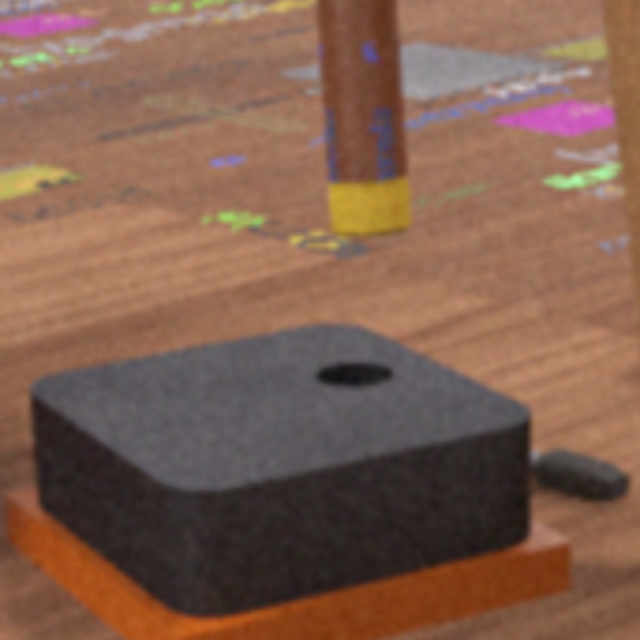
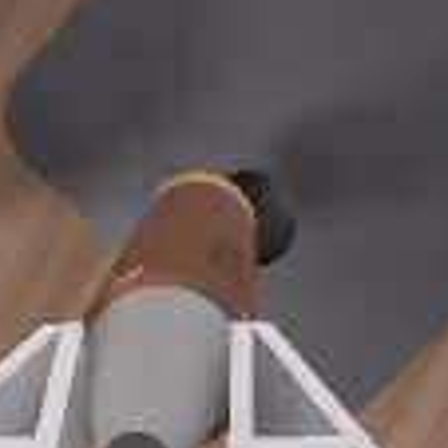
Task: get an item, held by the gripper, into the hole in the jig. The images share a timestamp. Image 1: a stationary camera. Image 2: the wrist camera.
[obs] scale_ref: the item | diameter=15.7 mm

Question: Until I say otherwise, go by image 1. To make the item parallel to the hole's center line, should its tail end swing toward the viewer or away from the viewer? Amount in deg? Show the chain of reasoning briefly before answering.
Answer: If it were straight, the item would be seen about 75° from end-on
It's seen about 83° from end-on
Its tail end leans 83 - 75 = 8° away from the viewer, so its leading end points toward the viewer
Answer: 8 degrees toward
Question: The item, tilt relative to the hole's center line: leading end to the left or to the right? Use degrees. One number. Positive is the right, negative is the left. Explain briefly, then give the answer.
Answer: Leading end at (371, 231)
30 mm back along its center line: (361, 77)
If it were straight, that would be at (369, 79)
The difference has a component of 7.9 px to the left
At about 5.19 px/mm, that's 7.9 / 5.19 = 1.5 mm
Its tail end leans asin(1.5 / 30) = 3° that way, so its leading end points to the right
Answer: 3
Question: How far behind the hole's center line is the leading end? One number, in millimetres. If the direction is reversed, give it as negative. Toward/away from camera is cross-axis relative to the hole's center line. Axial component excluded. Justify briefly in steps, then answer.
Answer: Leading end at (371, 231), hole at (354, 374)
Gap along the axis ≈ 29.9 mm
Pushed straight in, it lands at (374, 376)
Its miss has a component of 2.2 px toward the viewer
Scale that way ≈ 1.55 px/mm
Offset = 2.2 / 1.55 = 1.4 mm
Answer: -1.4
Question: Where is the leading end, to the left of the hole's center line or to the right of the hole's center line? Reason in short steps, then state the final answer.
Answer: Leading end at (371, 231), hole at (354, 374)
Gap along the axis ≈ 29.9 mm
Pushed straight in, it lands at (374, 376)
Its miss has a component of 19.3 px to the right
Scale that way ≈ 4.94 px/mm
Offset = 19.3 / 4.94 = 3.9 mm
Answer: right
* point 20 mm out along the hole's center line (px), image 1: (352, 278)
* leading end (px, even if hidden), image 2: (199, 227)
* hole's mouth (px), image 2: (248, 219)
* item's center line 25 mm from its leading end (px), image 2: (191, 260)
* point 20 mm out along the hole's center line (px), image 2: (236, 226)
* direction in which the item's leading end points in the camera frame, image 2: [-0.01, -0.22, 0.97]
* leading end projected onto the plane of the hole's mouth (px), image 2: (223, 218)
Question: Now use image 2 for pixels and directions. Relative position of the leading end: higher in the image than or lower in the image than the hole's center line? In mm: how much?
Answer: 0.2 mm higher
